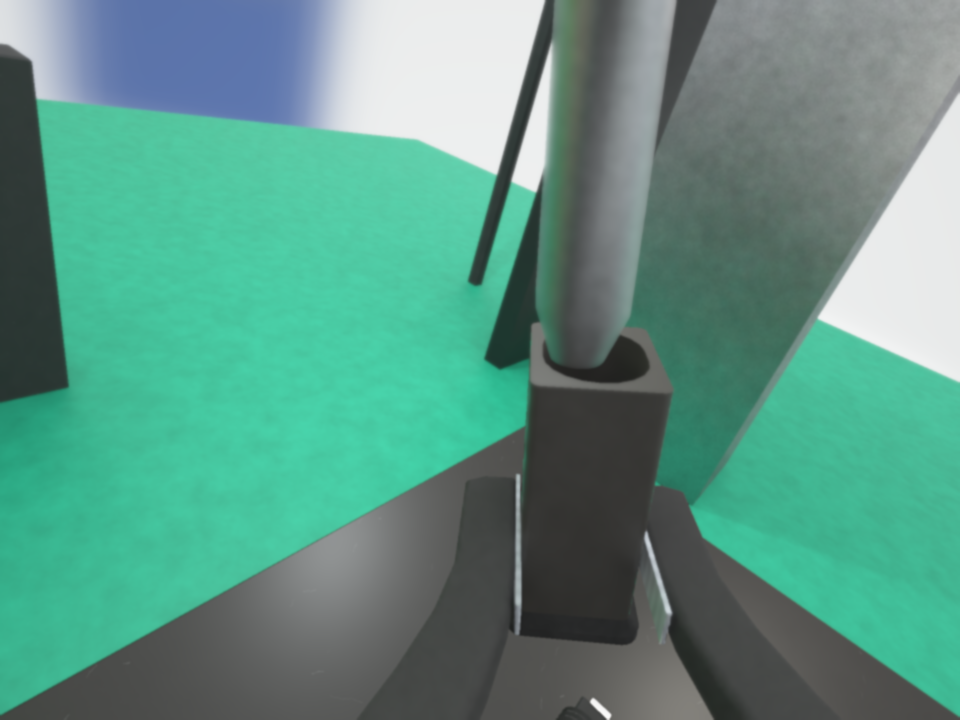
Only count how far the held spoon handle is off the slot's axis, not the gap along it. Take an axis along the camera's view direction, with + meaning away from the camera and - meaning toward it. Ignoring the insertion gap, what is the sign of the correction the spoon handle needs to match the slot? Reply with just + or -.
+
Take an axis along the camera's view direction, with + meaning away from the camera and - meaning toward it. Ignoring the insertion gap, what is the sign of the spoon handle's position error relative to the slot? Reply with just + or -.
-
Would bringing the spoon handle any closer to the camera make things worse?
Yes
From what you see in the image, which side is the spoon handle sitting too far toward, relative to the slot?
The left
